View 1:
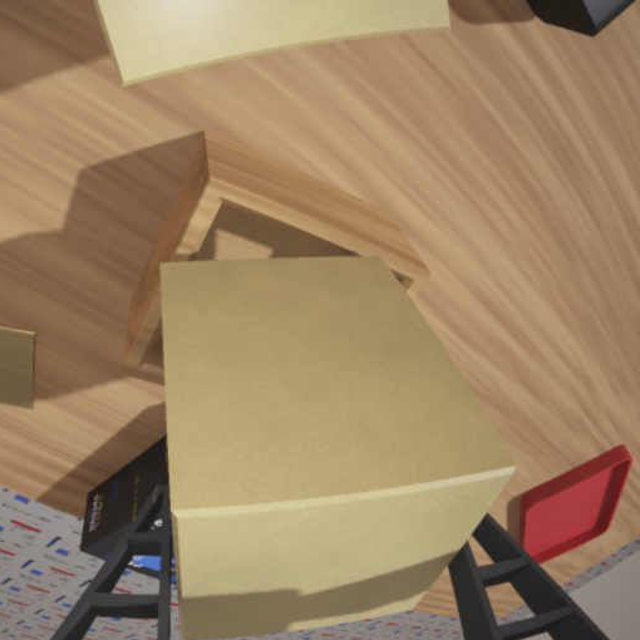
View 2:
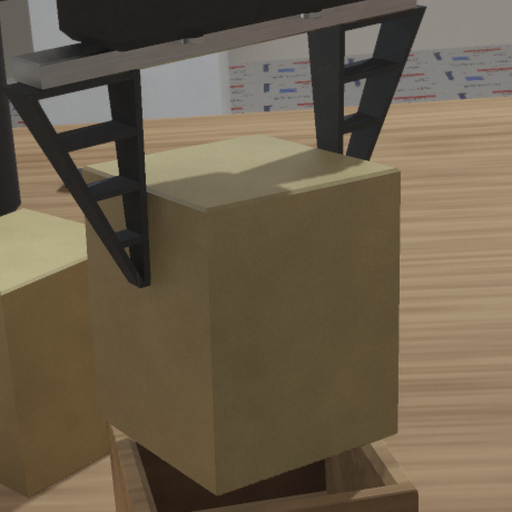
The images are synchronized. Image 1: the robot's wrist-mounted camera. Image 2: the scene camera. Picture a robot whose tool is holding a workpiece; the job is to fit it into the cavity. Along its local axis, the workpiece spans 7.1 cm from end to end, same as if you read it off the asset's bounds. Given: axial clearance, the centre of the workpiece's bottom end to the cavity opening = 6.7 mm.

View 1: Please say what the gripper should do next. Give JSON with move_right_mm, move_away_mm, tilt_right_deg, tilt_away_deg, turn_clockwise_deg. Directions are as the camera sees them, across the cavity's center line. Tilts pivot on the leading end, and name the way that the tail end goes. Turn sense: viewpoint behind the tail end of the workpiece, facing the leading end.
{"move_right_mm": 2.7, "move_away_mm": -1.1, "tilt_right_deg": -4, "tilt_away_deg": 1, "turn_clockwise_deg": 23}

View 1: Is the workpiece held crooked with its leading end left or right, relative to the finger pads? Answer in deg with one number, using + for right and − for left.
-4
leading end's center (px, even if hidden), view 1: (266, 346)
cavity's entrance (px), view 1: (272, 326)
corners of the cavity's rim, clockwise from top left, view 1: (222, 205), (405, 282), (306, 413), (144, 367)
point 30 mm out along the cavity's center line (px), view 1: (287, 402)
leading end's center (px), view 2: (243, 426)
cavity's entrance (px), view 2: (248, 443)
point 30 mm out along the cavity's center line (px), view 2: (241, 342)
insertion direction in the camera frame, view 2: [0.09, 0.93, 0.34]
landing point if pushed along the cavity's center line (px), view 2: (244, 448)
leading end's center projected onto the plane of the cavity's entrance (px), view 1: (263, 331)

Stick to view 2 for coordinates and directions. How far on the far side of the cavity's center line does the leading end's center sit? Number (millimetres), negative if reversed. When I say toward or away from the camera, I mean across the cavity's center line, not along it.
-2.8

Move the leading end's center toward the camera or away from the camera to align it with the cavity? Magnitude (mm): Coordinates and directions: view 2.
away, 2.8 mm

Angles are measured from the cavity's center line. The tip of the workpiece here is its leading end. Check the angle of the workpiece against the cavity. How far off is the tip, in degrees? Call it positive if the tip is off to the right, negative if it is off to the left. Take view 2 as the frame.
-2°

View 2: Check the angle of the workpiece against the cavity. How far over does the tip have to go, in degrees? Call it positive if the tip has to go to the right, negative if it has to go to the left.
+2°
